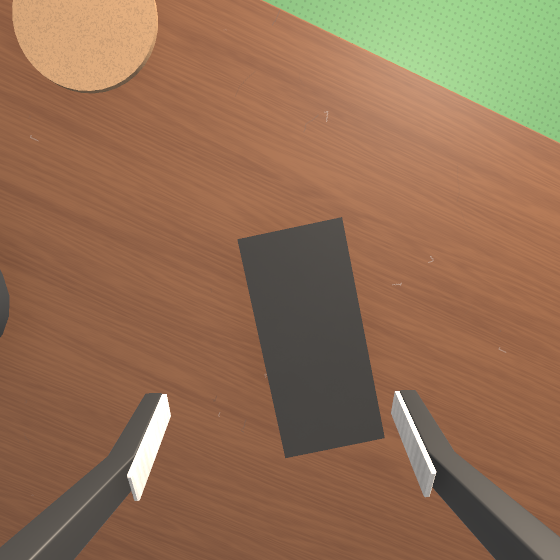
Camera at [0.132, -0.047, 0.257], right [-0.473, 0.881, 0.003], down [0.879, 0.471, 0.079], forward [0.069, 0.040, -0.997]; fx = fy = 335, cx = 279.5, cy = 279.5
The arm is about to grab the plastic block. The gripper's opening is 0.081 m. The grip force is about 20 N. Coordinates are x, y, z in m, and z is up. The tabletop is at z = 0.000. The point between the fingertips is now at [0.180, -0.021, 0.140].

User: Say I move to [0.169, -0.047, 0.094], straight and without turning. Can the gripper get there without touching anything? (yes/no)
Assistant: yes

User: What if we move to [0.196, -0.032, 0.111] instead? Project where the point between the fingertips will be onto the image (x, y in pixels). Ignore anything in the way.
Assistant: [242, 394]

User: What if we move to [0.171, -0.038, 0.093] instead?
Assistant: [258, 331]

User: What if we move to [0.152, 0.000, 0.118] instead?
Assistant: [354, 347]

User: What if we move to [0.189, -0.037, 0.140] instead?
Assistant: [229, 405]

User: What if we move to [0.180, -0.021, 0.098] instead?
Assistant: [280, 365]

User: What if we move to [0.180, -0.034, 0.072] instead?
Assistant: [260, 339]

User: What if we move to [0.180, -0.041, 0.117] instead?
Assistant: [240, 359]

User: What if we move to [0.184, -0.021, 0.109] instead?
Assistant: [276, 381]
